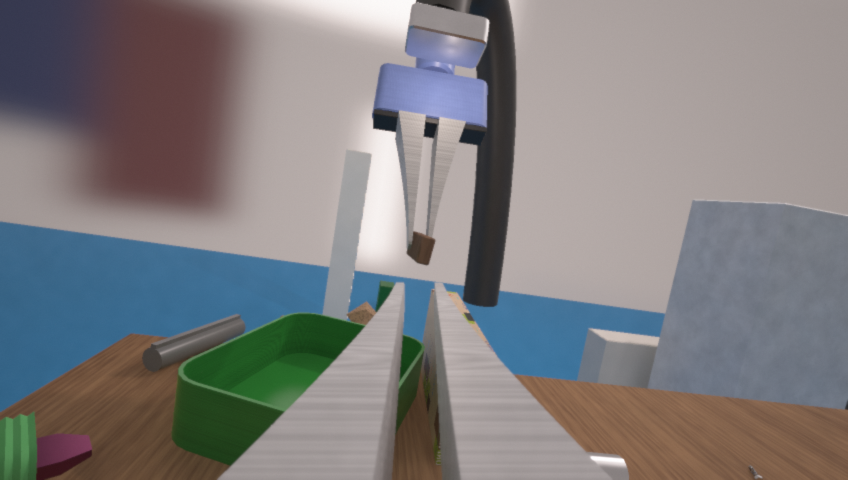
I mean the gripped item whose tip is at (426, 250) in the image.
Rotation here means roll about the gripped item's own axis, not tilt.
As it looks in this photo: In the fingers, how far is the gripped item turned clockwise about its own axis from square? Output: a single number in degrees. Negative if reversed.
8
